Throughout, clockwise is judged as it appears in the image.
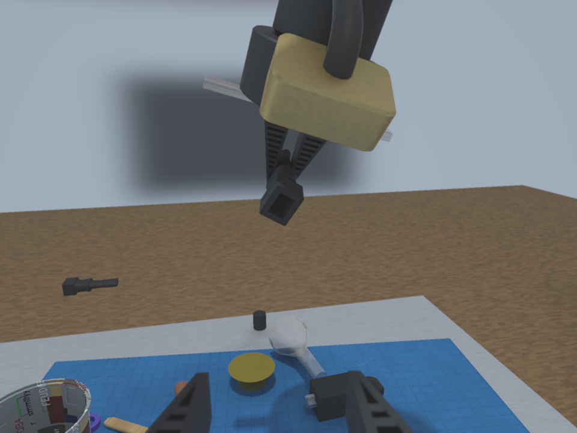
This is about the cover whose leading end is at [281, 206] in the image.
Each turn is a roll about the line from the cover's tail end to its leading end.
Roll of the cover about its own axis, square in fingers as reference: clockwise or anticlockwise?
clockwise

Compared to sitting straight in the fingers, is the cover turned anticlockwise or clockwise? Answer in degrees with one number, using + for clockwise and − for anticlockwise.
15
